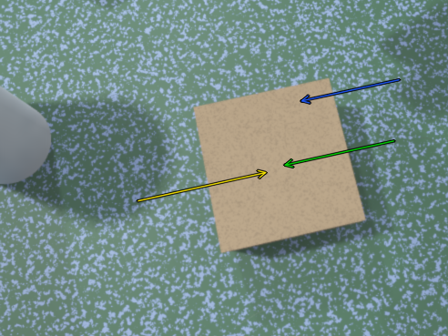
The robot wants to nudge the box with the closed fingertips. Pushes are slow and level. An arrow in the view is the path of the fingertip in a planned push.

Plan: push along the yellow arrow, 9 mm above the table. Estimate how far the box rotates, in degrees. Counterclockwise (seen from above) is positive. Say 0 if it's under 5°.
0
